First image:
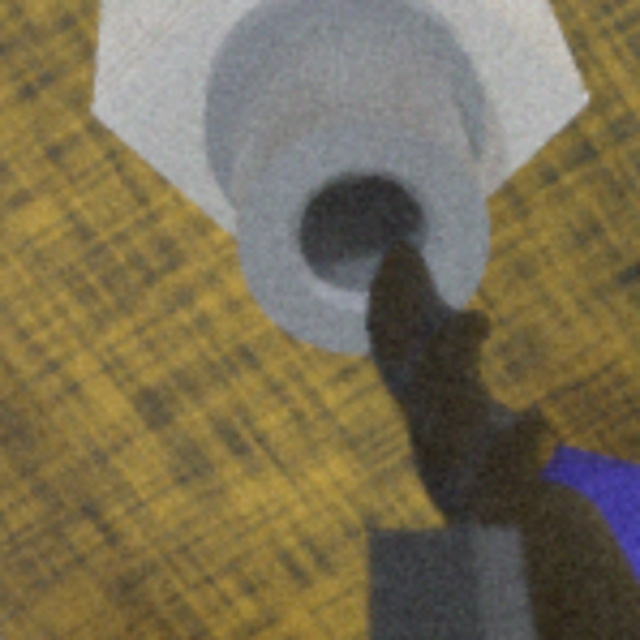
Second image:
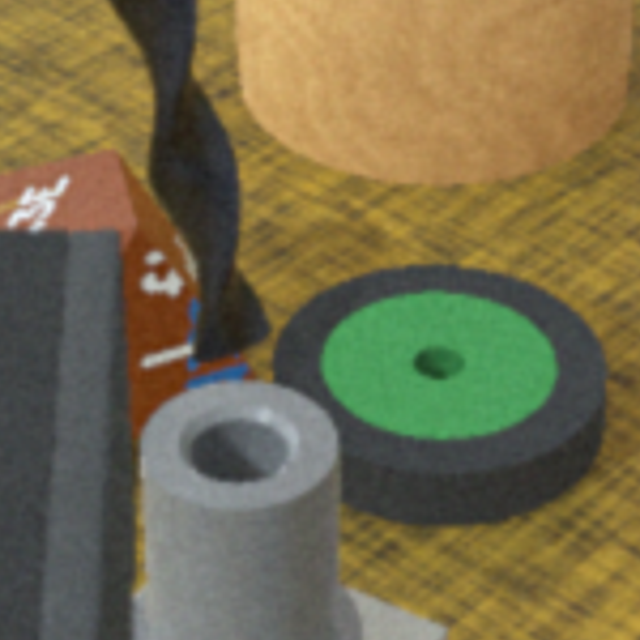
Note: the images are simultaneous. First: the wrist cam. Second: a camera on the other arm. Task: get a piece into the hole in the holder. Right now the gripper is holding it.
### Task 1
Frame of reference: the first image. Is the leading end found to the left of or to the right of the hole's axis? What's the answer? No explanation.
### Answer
right

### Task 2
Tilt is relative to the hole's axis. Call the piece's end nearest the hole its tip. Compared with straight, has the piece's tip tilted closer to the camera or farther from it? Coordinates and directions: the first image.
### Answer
Farther from the camera.

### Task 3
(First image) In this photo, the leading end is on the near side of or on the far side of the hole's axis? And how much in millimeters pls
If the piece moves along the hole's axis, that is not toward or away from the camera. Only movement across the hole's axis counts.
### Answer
far side, 0.5 mm

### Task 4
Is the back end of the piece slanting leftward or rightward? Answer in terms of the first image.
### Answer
It slants rightward.

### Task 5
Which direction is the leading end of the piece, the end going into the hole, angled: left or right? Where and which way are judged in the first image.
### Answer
left
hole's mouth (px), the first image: [364, 240]
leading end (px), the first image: [410, 296]
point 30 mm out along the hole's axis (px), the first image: [402, 469]
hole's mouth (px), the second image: [239, 443]
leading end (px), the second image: [231, 343]
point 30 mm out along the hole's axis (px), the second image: [230, 131]
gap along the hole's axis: 8.3 mm
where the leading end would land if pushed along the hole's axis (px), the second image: [234, 425]
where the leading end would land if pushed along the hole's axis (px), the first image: [399, 240]
